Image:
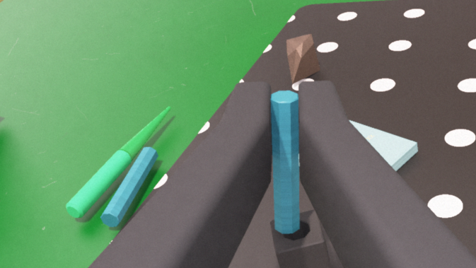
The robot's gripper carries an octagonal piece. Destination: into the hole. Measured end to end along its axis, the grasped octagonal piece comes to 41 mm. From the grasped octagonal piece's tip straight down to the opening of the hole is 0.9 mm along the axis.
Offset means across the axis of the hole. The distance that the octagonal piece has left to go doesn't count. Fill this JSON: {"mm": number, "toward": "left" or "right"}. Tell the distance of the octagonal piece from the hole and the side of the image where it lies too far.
{"mm": 2.3, "toward": "left"}
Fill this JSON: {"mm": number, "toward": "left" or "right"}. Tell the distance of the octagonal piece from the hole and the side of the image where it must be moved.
{"mm": 2.3, "toward": "right"}
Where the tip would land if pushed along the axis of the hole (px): [287, 228]
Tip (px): [287, 226]
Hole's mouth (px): [296, 229]
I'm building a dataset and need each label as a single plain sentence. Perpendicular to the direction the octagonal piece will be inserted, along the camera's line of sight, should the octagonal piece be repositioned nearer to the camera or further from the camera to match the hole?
It should be repositioned nearer to the camera.
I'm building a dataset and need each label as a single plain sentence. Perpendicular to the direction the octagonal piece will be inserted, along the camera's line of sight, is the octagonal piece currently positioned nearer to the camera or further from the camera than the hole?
It is positioned further from the camera.
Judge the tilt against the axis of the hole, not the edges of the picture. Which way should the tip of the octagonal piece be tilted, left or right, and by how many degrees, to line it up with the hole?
Right, 11 degrees
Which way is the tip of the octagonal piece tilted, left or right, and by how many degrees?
Left, 11 degrees
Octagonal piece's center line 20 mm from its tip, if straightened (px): [272, 171]
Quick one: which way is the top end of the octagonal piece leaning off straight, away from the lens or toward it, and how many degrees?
Away from the lens, 3°
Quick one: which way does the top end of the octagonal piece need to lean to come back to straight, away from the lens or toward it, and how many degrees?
Toward the lens, 3°
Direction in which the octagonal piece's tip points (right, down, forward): [0.02, 0.88, 0.47]
